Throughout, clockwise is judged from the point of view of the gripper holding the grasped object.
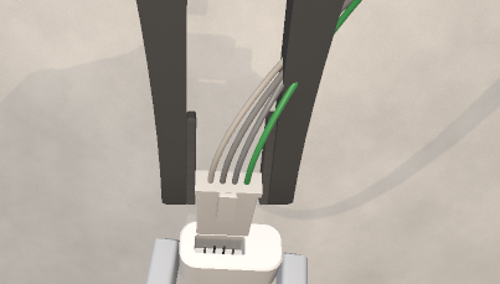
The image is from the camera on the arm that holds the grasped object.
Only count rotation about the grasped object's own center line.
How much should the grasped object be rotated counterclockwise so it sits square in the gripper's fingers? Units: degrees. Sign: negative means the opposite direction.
+3
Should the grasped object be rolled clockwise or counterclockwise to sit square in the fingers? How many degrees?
counterclockwise, 3 degrees
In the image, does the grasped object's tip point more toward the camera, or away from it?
away
